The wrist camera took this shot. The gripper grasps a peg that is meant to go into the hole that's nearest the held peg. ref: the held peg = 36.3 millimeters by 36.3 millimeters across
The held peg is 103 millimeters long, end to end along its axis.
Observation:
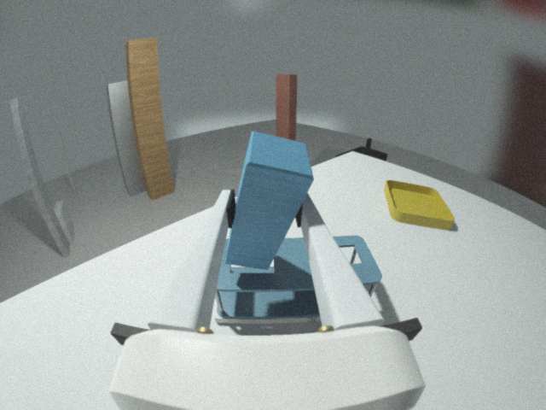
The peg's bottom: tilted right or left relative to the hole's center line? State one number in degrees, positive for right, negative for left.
-13
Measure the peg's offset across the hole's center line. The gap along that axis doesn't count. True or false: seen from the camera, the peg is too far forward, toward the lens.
True
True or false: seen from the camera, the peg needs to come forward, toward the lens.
False
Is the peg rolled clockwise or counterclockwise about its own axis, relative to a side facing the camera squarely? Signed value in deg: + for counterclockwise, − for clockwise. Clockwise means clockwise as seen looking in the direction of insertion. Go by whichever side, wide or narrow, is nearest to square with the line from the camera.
11
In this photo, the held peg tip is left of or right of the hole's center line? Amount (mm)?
left, 4 mm
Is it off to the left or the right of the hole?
left
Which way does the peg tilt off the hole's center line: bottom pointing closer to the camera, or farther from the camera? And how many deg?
farther, 17°
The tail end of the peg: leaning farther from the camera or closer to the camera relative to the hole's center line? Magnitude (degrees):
closer, 17°
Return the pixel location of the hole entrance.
[252, 257]
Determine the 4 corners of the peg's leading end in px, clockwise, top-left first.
[231, 231], [266, 237], [266, 269], [226, 263]
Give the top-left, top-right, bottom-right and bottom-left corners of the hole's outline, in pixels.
[234, 244], [272, 244], [274, 272], [229, 272]
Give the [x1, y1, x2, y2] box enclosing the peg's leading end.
[226, 231, 266, 269]
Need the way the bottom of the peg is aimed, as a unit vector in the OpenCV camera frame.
[-0.25, 0.69, 0.68]
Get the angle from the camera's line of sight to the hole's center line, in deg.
47°
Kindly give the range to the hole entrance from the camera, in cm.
22.0 cm
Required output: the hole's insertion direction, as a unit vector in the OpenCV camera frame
[0.00, 0.87, 0.50]
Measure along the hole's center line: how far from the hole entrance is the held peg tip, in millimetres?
16 mm
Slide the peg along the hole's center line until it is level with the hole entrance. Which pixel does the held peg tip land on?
[248, 262]
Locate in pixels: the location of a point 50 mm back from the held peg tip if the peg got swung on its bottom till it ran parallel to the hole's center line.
[244, 200]
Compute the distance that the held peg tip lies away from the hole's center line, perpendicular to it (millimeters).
8 mm
